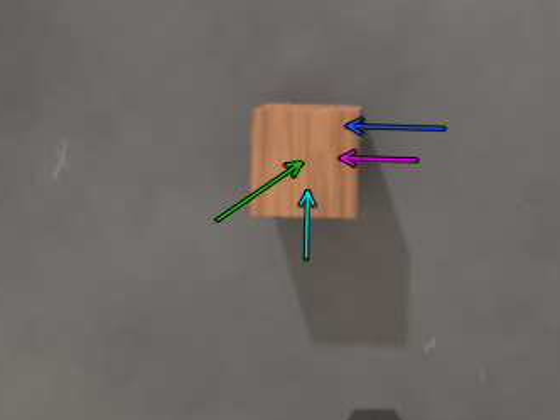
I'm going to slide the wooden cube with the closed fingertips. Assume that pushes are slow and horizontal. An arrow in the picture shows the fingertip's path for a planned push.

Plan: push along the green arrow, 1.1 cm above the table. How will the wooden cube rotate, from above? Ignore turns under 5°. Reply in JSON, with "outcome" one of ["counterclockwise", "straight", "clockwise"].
{"outcome": "counterclockwise"}
